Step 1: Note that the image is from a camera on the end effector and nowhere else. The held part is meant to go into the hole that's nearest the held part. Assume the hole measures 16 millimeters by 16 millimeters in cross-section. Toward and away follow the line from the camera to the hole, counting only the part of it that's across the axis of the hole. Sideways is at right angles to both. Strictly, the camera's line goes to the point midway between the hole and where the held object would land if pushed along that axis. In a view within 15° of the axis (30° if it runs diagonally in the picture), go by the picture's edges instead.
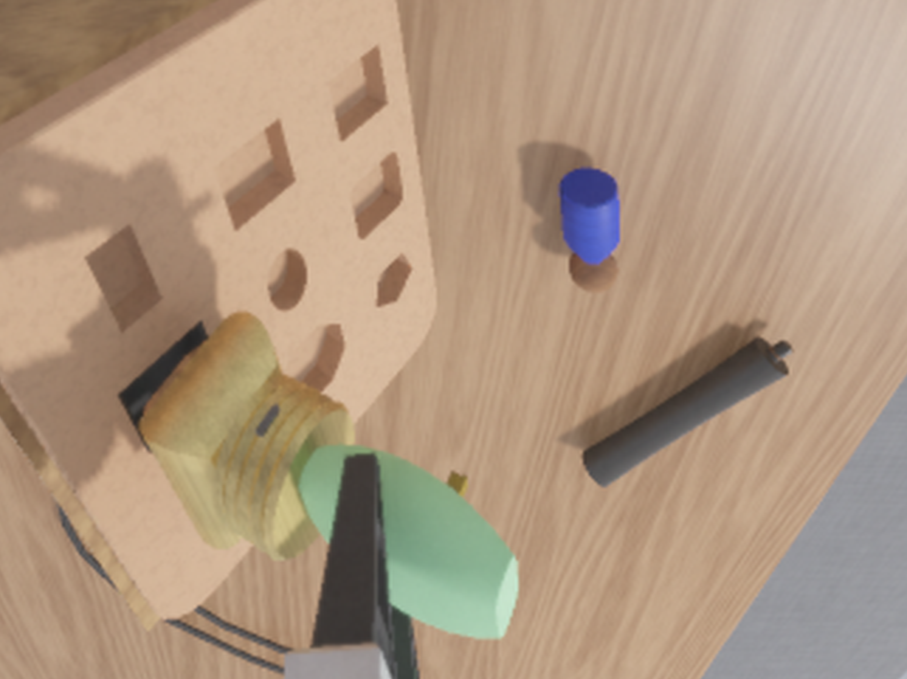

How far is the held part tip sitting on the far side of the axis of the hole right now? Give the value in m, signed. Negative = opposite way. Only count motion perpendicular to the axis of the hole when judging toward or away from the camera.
-0.001

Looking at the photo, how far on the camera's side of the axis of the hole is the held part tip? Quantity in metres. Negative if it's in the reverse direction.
0.001

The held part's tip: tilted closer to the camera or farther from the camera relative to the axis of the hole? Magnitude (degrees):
closer, 1.9°

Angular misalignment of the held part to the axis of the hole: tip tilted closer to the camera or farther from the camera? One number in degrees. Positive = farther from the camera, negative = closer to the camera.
-1.9

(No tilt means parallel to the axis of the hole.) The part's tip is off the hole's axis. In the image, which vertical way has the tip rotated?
Down

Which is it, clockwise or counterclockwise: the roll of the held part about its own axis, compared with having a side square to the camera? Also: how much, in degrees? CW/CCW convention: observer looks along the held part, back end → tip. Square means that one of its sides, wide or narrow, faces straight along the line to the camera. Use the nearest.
clockwise, 17.7°

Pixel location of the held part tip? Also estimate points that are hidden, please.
(174,396)

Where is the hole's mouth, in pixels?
(175,386)

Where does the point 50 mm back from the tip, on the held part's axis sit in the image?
(438,555)

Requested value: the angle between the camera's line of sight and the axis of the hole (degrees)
52.8°

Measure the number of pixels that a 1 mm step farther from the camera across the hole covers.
3.5

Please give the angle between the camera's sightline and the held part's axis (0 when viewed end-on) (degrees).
55.7°

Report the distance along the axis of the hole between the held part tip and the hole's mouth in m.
0.002 m

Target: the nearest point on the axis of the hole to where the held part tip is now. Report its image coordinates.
(183,394)

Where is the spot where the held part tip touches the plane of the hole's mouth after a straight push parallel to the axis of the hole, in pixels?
(166,388)
